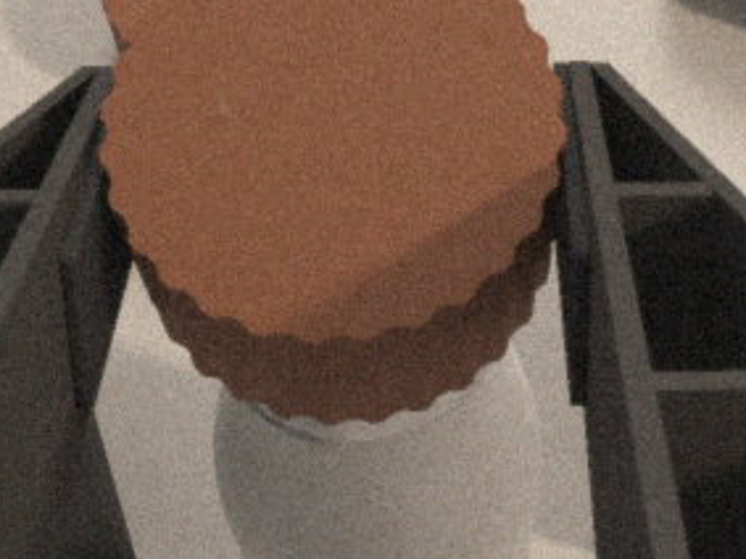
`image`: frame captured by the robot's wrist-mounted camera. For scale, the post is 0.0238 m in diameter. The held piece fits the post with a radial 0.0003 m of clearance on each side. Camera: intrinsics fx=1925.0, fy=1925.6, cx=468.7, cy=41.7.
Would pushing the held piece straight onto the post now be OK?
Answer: Yes. It's lined up and straight, so guide it straight on.
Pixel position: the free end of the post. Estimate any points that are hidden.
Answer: x=357, y=302
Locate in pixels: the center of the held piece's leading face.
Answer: x=347, y=223
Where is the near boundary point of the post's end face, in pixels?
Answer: x=376, y=439
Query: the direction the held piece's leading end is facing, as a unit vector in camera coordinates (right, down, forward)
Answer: [0.00, 0.47, 0.88]
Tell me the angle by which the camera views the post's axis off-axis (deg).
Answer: 20°
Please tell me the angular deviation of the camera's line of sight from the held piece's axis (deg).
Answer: 23°
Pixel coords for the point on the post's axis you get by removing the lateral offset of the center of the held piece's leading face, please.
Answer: x=346, y=226
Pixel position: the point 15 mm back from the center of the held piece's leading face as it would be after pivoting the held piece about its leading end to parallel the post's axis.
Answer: x=335, y=136
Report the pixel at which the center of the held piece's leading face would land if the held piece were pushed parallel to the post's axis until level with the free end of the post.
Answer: x=358, y=299
